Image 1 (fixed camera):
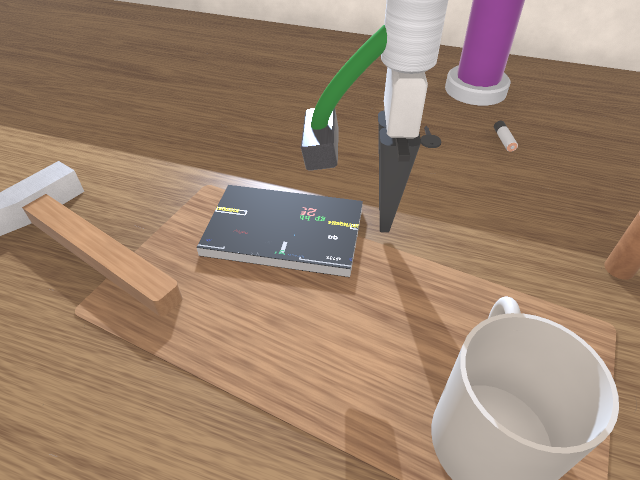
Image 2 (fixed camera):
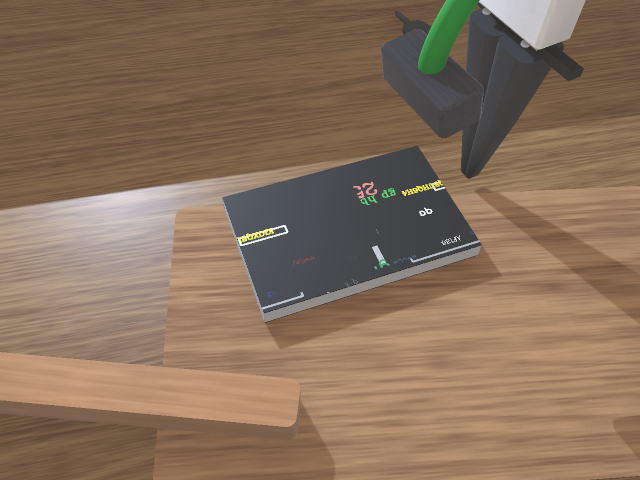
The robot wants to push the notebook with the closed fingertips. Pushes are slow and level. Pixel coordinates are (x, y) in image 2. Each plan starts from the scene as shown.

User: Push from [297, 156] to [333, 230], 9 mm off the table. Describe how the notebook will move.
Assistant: It slides, and turns counterclockwise by about 15° (seen from above).

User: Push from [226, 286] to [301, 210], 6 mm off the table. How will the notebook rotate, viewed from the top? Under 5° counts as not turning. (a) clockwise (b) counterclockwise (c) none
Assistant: a

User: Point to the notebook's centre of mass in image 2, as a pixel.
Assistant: [348, 226]
